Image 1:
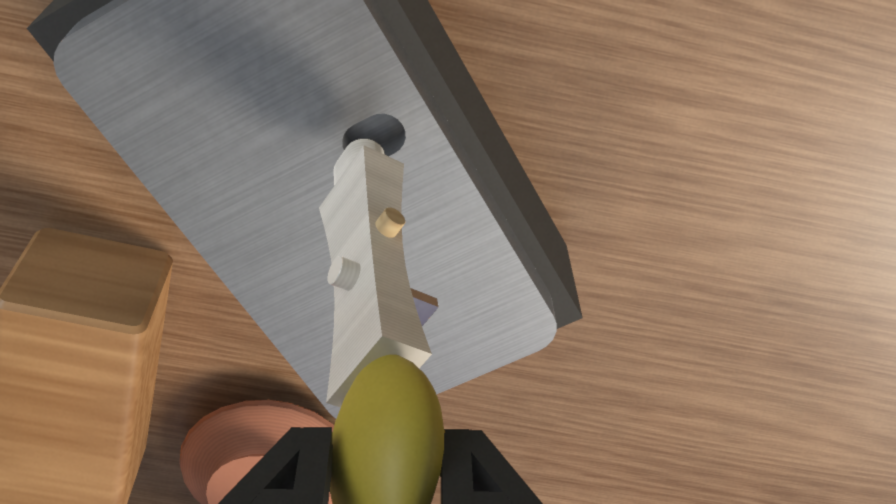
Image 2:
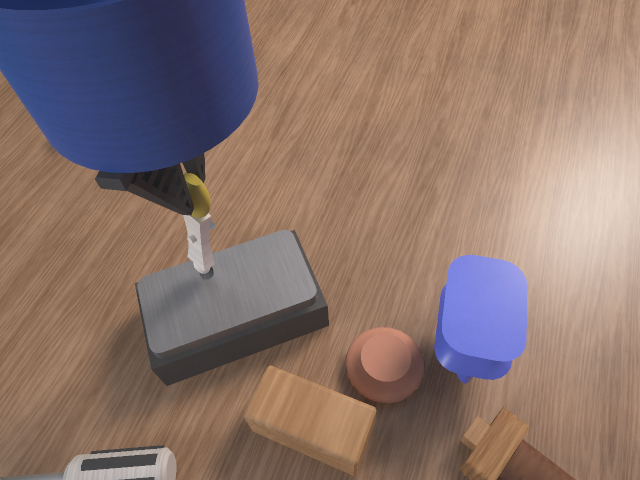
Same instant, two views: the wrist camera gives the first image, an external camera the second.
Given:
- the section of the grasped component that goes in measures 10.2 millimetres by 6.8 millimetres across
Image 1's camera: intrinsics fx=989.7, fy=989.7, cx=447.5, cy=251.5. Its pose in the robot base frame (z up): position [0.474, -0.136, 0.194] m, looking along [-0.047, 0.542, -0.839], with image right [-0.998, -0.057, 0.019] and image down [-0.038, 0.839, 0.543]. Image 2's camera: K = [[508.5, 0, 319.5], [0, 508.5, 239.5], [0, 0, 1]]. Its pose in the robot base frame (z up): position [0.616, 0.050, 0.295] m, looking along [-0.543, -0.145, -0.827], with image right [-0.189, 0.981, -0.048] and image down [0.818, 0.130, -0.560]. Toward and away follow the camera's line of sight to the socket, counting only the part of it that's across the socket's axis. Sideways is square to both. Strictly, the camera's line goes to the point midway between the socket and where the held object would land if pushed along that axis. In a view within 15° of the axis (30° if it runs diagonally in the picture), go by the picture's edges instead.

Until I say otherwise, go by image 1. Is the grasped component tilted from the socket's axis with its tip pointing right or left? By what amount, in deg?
7° left
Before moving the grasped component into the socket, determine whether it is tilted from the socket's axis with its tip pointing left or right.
Left
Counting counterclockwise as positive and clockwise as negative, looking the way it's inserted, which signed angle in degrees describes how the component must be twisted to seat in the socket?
-28°
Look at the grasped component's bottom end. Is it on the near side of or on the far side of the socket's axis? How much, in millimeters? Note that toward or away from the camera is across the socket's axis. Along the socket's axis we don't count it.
0.3 mm to the far side
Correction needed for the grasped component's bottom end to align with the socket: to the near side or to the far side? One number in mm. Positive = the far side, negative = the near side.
-0.3
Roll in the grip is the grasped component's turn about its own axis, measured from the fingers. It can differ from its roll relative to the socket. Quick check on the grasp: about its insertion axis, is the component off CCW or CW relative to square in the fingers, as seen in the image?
CW
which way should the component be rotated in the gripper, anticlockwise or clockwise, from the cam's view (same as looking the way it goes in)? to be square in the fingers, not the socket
anticlockwise
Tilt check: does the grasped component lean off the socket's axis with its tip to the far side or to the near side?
Near side
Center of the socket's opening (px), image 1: [373, 139]
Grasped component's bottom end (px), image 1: [358, 161]
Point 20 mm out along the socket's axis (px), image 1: [368, 195]
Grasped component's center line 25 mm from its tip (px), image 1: [367, 260]
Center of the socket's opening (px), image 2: [206, 271]
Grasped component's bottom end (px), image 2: [201, 267]
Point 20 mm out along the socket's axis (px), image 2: [197, 253]
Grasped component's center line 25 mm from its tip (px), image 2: [199, 240]
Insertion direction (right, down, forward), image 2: [0.05, 0.56, 0.83]
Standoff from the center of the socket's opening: 8.3 mm
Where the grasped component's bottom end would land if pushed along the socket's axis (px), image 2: [205, 274]
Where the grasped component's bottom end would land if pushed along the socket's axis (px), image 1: [361, 139]
